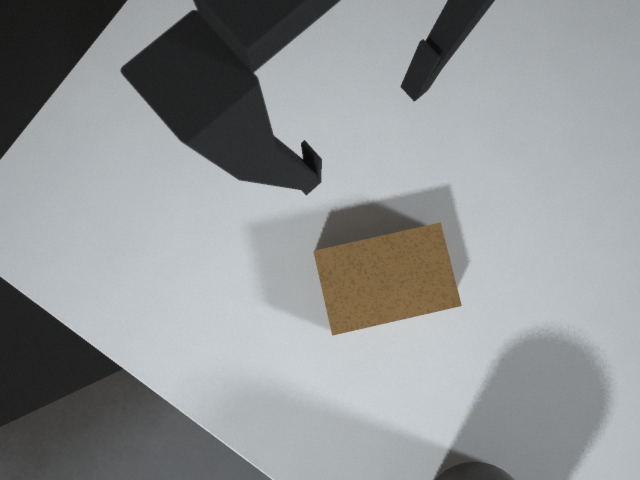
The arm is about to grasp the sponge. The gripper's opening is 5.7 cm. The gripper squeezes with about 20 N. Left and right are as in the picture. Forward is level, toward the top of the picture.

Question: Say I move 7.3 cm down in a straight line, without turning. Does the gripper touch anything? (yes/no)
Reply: no
